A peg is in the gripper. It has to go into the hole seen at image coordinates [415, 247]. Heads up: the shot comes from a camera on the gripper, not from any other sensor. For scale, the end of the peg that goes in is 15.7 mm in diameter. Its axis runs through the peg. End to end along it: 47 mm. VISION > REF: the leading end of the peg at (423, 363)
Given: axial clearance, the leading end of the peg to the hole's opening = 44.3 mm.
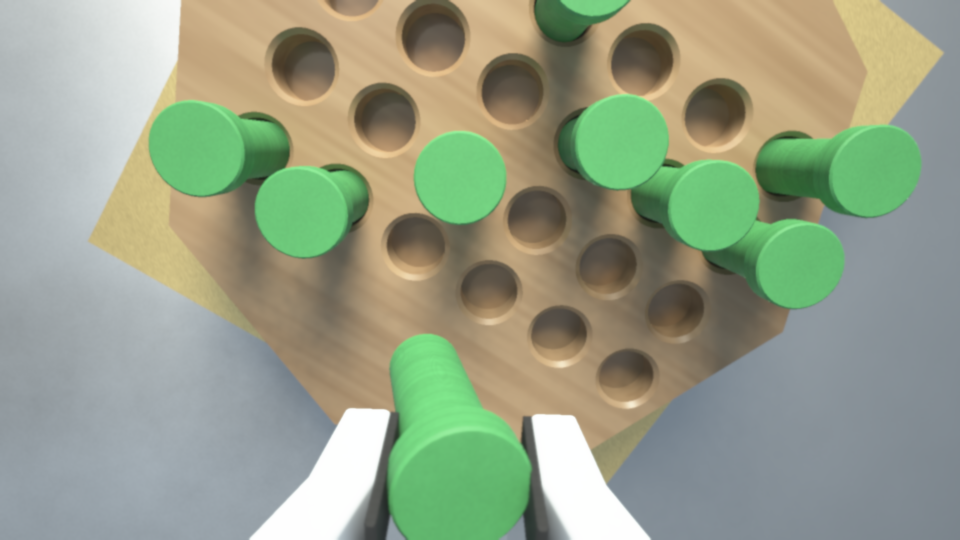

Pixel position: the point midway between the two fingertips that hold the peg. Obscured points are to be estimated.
(460, 439)
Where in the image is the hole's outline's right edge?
(444, 247)
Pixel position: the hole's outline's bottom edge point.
(416, 275)
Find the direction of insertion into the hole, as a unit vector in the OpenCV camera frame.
[-0.02, -0.22, 0.97]
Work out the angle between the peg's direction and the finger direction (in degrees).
15
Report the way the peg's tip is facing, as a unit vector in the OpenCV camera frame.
[-0.22, -0.24, 0.95]
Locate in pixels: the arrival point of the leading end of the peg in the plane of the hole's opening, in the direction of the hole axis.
(436, 306)
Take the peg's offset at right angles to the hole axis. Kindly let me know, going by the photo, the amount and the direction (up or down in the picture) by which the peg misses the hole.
Down, 18.7 mm
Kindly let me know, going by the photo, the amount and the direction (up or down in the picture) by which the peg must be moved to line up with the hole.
Up, 18.7 mm
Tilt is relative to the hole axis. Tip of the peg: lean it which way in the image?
Right
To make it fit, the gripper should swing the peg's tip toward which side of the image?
Right
